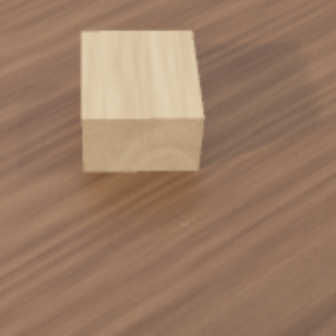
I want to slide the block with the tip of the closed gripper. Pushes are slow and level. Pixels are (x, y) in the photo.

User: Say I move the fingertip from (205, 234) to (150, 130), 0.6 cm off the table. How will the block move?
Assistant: It slides along with almost no turn.
